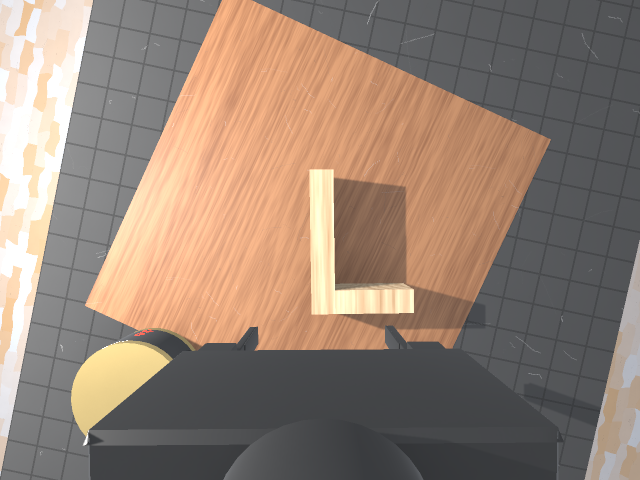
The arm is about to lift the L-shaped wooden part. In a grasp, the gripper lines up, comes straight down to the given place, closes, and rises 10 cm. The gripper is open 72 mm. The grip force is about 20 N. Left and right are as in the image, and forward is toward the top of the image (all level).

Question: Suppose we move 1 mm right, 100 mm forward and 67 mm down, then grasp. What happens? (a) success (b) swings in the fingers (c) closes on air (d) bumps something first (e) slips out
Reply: a
